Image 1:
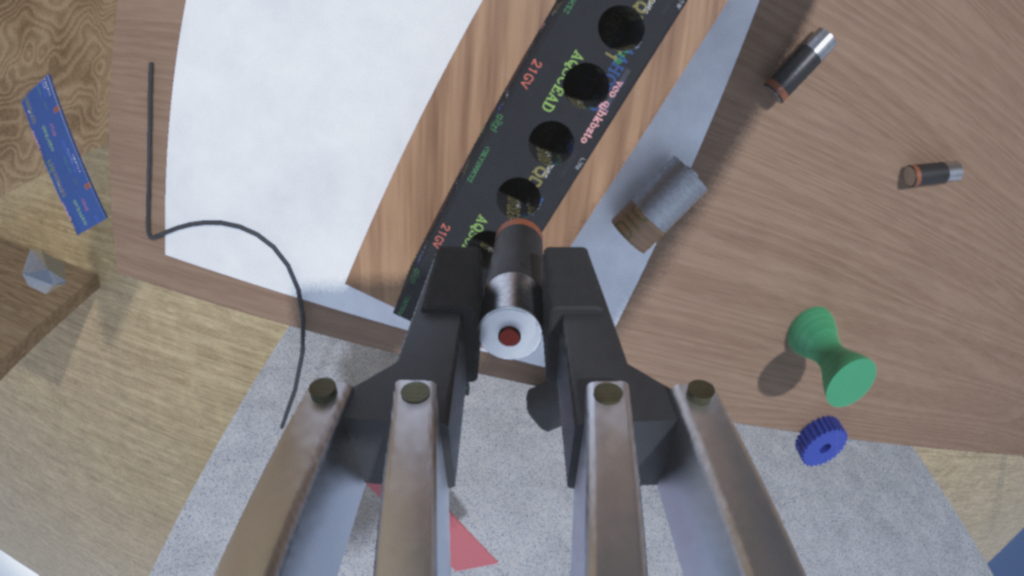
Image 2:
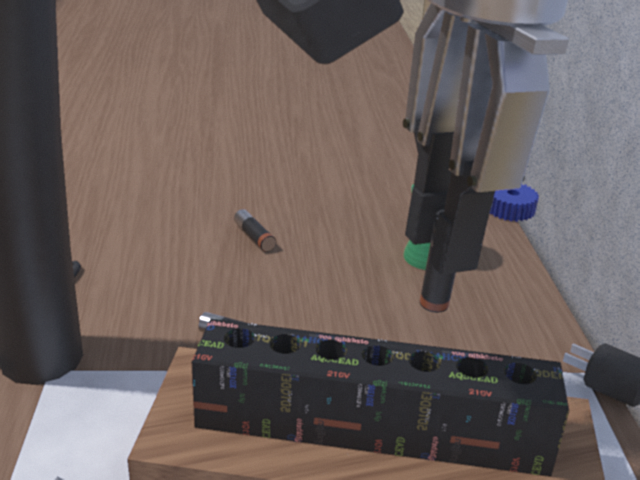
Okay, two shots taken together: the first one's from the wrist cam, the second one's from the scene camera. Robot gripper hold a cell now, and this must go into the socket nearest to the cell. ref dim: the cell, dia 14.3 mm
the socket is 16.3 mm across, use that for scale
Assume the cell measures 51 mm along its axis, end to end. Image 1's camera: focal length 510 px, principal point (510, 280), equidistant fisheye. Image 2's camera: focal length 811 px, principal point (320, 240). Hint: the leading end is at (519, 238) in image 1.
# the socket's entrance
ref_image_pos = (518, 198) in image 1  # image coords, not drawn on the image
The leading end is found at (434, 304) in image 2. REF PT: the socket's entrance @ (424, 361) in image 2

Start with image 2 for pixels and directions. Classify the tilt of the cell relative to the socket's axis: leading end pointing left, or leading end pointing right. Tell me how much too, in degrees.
left, 2°

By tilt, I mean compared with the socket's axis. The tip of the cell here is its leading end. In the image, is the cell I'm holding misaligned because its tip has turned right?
No

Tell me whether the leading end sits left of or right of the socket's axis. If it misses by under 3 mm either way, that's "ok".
ok

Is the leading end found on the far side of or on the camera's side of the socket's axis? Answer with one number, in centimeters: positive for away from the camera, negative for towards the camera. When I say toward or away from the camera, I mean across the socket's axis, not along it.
0.03
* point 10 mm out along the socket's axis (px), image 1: (518, 207)
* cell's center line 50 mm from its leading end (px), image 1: (509, 334)
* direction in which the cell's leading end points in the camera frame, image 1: [0.06, -0.49, 0.87]
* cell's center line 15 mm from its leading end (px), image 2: (439, 279)
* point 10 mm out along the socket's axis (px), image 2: (427, 345)
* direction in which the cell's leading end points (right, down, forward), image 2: [-0.08, 0.83, 0.55]
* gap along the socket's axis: 3.55 cm
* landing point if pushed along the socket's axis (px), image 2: (425, 361)
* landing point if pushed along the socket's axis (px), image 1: (518, 199)
